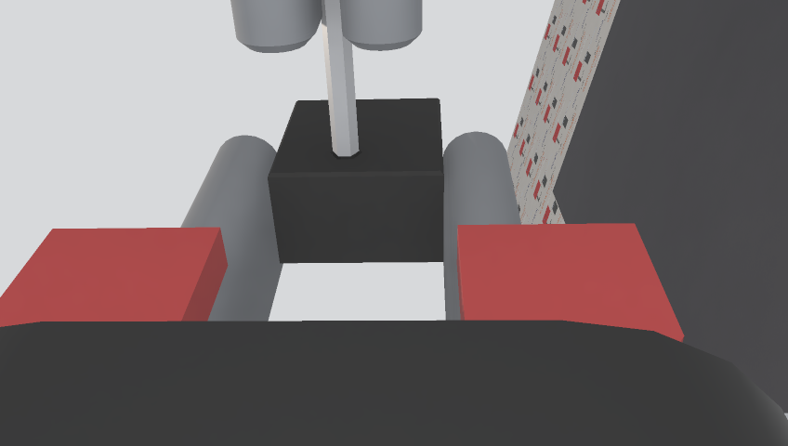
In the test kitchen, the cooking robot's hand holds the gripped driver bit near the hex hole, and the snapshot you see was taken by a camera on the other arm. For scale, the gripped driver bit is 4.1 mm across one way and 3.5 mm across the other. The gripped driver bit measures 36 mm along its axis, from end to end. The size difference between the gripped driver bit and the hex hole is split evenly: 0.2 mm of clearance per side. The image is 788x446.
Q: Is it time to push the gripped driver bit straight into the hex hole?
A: No. Roll the gripped driver bit 2° counterclockwise, as seen from its rear end. Then guide it straight in.
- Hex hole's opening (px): (346, 152)
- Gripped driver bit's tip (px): (345, 152)
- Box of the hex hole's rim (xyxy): [332, 146, 359, 158]
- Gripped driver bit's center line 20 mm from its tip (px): (336, 22)
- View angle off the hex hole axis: 63°
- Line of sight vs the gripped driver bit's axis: 63°
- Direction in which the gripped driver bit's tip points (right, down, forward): [0.03, 0.84, 0.54]
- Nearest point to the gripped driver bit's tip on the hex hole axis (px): (346, 151)
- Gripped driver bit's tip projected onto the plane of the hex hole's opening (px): (346, 153)
